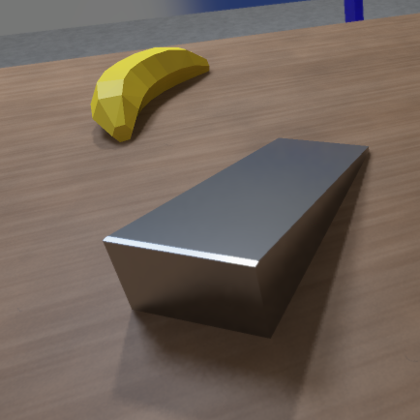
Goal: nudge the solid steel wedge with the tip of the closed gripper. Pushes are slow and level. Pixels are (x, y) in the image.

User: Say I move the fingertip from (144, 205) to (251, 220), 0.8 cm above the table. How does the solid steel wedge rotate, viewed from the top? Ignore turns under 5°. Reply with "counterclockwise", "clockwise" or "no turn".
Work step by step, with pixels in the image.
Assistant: In the image, it goes mostly right.
The center of mass is at (255, 216). Projected to the push's height, it's at (256, 222).
The push's line passes through the center of mass.
Pushing right, through the center of mass, slides it with almost no turn.
Answer: no turn
